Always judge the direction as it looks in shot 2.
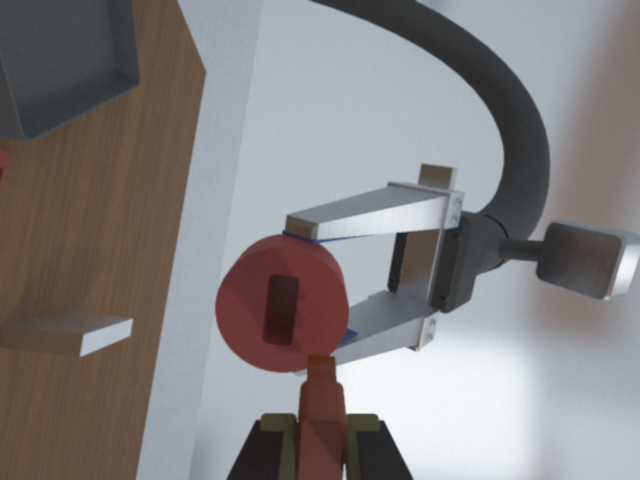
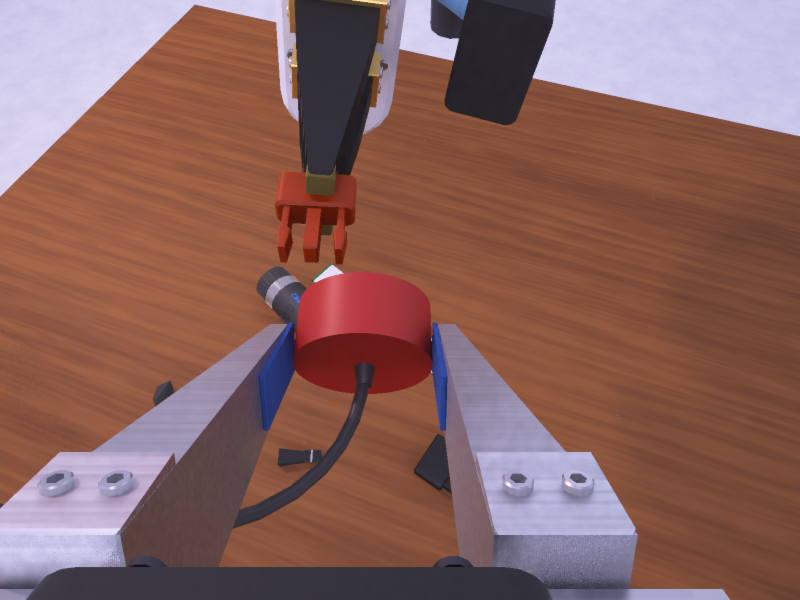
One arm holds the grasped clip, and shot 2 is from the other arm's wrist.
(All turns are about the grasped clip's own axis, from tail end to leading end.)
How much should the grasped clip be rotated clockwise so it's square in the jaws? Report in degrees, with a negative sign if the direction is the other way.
3
